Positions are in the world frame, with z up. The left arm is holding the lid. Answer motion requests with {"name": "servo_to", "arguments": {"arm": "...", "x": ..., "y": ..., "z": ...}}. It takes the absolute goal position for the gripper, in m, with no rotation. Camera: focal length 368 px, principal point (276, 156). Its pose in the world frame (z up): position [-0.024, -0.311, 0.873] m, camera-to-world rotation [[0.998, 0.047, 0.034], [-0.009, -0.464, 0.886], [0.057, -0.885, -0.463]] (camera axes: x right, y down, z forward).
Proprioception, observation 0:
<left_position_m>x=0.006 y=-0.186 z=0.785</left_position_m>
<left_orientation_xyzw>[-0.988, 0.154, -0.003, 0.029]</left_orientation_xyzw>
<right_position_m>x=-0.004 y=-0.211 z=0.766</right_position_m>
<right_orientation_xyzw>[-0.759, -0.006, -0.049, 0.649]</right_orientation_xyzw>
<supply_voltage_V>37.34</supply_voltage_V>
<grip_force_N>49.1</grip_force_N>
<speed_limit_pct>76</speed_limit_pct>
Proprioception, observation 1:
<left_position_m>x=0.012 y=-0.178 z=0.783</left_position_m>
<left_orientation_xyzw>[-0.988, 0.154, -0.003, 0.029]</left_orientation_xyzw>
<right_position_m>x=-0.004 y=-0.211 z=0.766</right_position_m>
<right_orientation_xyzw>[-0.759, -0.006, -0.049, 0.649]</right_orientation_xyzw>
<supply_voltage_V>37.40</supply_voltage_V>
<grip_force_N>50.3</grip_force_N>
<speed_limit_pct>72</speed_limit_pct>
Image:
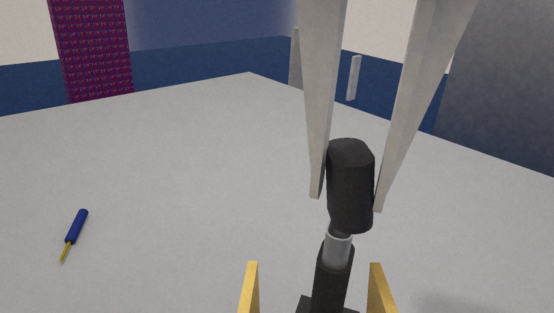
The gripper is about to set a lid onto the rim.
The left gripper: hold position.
{"name": "servo_to", "arguments": {"arm": "left", "x": 0.012, "y": -0.178, "z": 0.783}}
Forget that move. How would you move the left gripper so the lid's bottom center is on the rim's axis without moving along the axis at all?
{"name": "servo_to", "arguments": {"arm": "left", "x": 0.015, "y": -0.157, "z": 0.783}}
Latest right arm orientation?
[-0.759, -0.006, -0.049, 0.649]
